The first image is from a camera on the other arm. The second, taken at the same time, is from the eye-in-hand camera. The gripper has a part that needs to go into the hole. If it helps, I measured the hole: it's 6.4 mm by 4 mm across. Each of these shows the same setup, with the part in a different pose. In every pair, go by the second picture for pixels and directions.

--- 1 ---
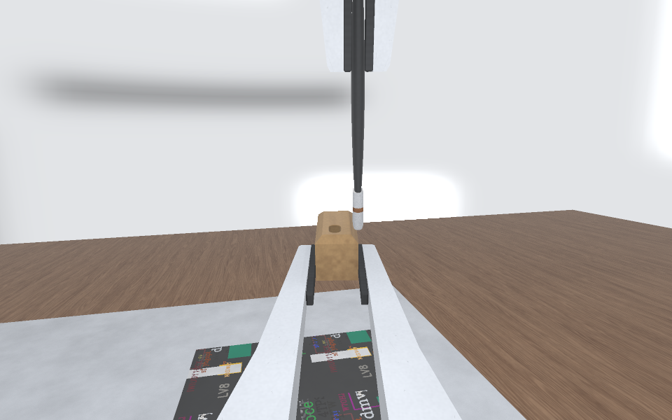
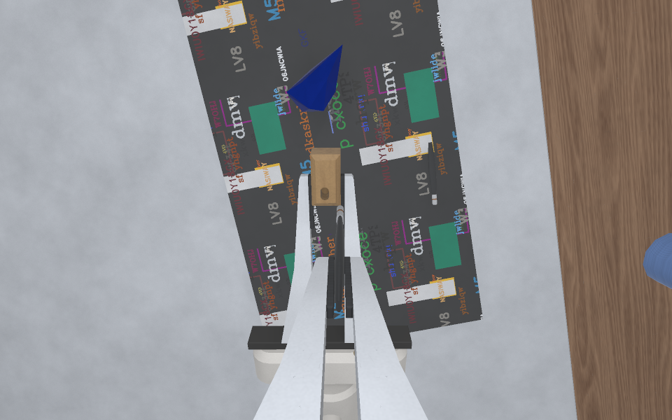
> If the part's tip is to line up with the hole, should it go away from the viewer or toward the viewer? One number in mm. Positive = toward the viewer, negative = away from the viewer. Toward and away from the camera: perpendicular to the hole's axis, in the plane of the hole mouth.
6.5
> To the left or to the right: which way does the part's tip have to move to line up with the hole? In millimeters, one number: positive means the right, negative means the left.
-7.7
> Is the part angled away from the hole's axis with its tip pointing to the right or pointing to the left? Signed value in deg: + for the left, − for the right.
-1
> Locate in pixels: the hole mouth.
(324, 194)
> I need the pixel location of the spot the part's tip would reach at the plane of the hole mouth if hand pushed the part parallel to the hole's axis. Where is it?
(340, 207)
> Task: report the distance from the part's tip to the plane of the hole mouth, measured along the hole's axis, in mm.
3.5 mm

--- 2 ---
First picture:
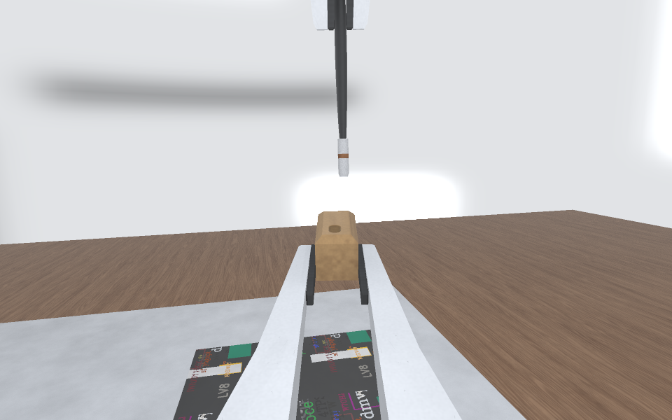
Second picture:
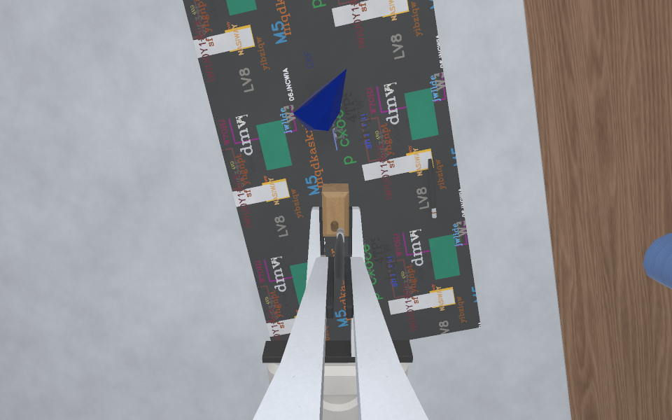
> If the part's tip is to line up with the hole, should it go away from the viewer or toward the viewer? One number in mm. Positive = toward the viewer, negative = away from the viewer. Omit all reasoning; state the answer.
-4.4
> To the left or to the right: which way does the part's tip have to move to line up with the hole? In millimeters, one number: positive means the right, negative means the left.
-3.1
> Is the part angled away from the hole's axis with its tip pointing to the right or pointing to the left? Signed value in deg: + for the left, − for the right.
-1
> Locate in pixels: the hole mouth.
(334, 226)
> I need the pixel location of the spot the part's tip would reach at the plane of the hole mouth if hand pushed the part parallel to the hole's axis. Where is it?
(340, 219)
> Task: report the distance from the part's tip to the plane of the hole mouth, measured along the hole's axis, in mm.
17.0 mm

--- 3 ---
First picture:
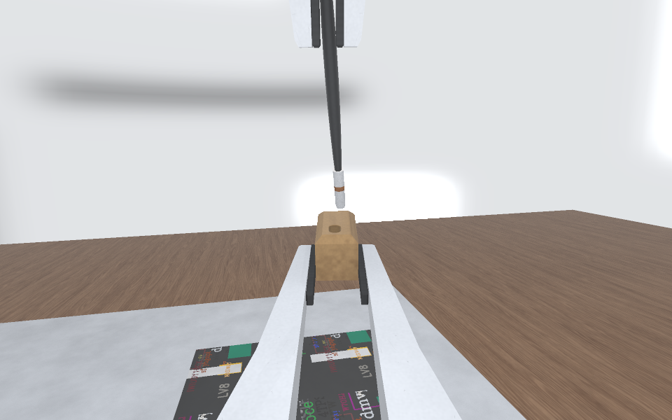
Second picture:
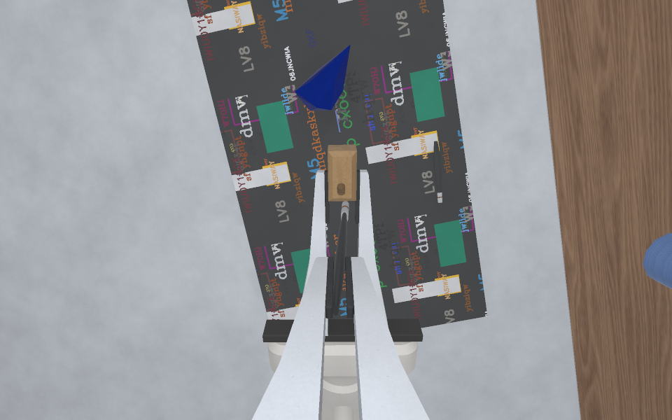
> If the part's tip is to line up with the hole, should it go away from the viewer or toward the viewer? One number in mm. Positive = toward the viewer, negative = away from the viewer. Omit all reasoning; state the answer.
4.7
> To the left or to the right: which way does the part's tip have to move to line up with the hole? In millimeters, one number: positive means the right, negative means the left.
-1.8
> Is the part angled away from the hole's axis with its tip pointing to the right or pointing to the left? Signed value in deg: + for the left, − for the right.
-3
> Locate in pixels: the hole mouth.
(341, 189)
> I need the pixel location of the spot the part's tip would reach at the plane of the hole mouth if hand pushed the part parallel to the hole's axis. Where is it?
(345, 198)
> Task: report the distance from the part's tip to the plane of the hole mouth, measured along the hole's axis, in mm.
9.9 mm
